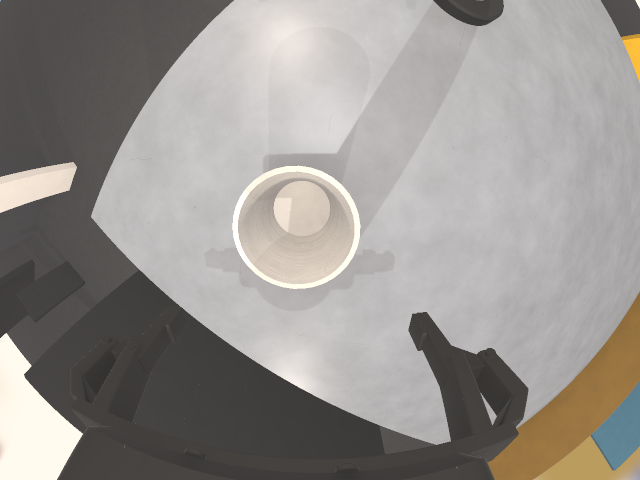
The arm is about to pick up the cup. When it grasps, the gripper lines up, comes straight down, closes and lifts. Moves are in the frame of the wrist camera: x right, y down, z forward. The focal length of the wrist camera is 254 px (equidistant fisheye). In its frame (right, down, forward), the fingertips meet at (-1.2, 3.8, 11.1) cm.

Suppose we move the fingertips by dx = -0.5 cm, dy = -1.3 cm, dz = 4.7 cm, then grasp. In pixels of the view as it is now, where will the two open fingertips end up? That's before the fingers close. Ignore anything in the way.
(212, 277) and (379, 280)

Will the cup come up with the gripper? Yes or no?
No
